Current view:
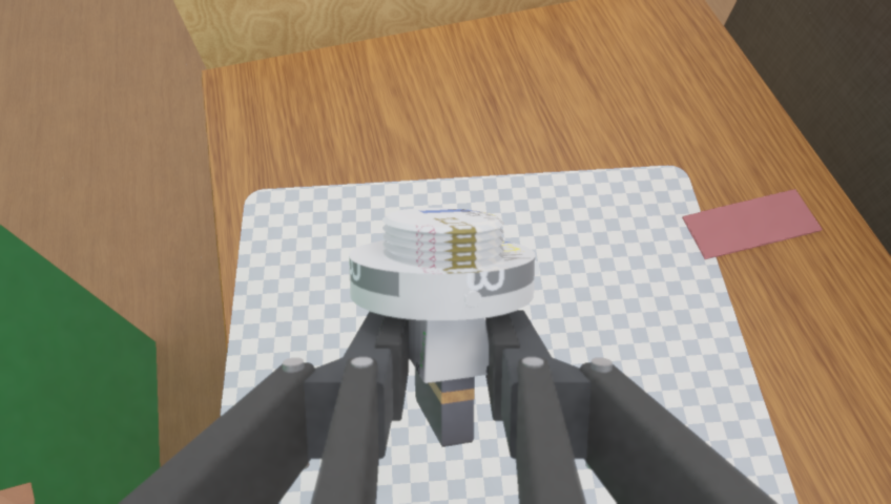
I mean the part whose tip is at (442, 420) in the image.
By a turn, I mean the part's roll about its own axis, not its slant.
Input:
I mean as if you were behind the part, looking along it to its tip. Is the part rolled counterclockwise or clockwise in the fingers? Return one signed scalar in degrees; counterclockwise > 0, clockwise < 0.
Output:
+17
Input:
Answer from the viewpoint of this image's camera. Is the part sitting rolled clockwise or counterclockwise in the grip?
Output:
Counterclockwise
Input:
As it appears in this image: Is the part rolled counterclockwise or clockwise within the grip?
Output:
Counterclockwise
